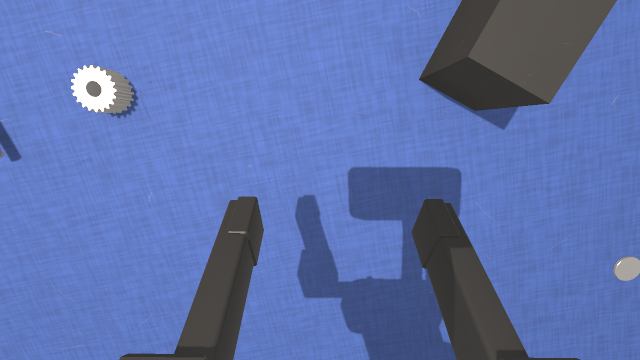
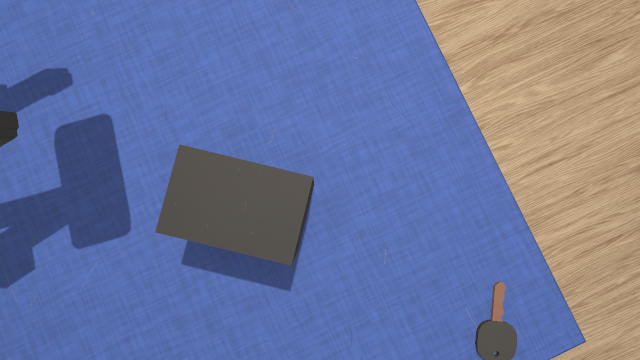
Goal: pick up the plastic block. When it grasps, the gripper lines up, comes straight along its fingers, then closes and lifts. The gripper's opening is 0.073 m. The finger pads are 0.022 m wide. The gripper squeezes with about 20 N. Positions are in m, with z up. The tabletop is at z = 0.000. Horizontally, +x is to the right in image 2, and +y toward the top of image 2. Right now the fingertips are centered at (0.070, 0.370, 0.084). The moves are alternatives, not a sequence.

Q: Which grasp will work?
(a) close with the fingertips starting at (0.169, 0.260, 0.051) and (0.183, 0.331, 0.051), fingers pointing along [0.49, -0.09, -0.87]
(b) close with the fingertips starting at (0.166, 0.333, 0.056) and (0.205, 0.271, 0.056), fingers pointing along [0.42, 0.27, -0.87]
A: (a)
